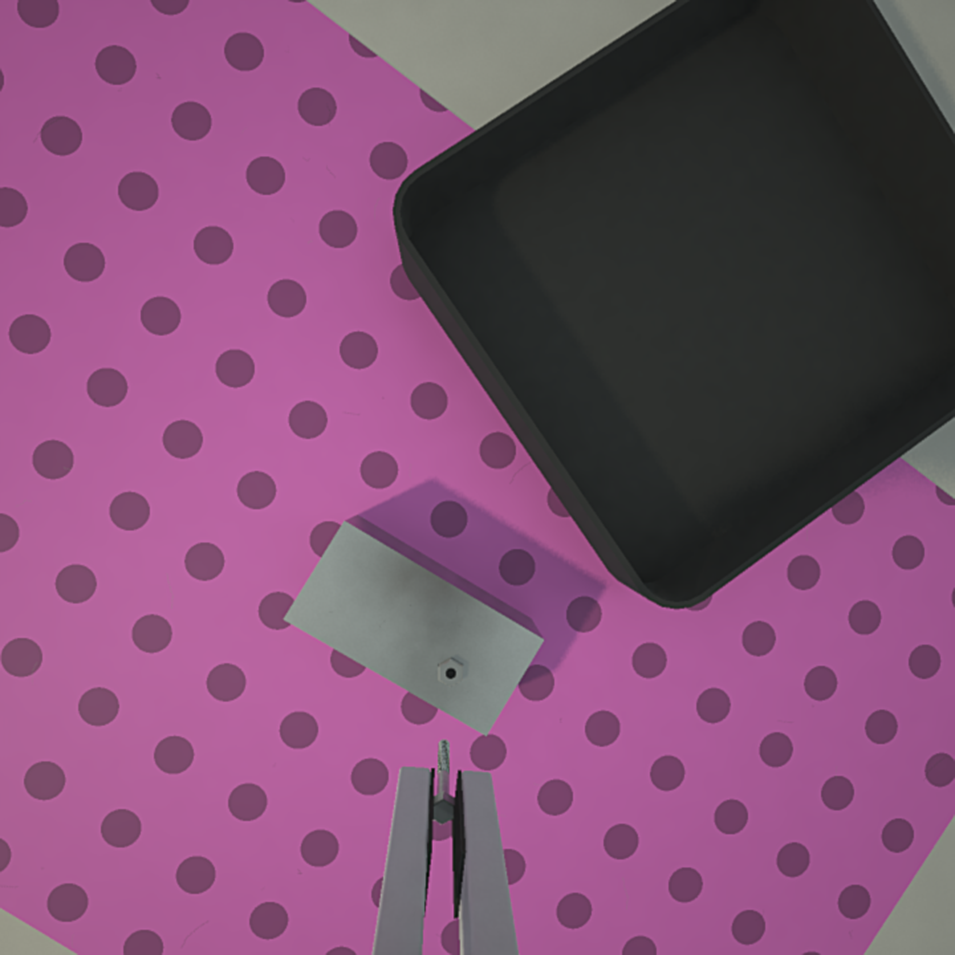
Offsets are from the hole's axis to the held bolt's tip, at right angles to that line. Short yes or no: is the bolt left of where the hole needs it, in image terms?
Yes
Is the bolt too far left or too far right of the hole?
left
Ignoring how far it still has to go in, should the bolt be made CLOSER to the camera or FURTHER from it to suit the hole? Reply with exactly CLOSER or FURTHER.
CLOSER
